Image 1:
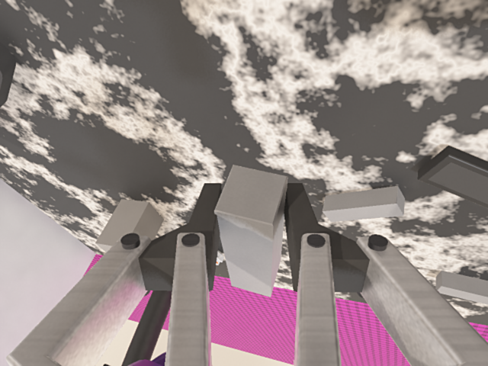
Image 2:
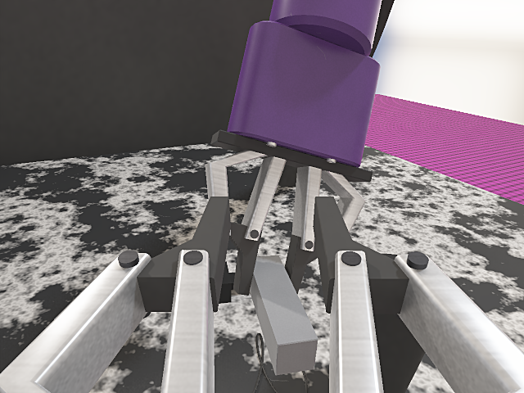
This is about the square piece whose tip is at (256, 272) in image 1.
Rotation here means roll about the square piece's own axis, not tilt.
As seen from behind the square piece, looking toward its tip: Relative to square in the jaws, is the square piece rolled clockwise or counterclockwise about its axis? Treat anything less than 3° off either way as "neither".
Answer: Clockwise
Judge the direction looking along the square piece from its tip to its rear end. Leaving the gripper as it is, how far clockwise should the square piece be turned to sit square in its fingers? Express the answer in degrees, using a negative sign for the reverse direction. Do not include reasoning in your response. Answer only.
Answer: 16.4
